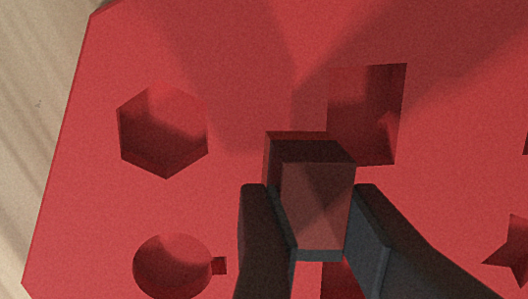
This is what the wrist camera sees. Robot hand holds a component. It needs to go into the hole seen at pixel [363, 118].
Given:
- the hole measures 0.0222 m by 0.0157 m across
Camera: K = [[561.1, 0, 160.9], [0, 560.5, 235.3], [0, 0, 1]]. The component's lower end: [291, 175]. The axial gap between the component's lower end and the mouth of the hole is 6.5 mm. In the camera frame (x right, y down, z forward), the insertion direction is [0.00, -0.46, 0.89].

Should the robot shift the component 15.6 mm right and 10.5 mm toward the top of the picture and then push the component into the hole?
Not yet. Swing the component's tail end 2.1 deg toward the bottom of the picture, pivoting on its leading end. Roll it 4.1 deg counterclockwise, as seen from its tail end. Then make that move, and guide it straight in.
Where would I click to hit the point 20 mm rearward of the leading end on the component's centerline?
[312, 211]
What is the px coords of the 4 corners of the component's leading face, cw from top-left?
[265, 130], [327, 130], [316, 216], [258, 216]
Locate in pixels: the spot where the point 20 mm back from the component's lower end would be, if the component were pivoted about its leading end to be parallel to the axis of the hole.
[313, 215]
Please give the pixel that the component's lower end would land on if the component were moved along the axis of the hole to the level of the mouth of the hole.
[285, 164]
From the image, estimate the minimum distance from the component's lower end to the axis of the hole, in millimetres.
18.8 mm
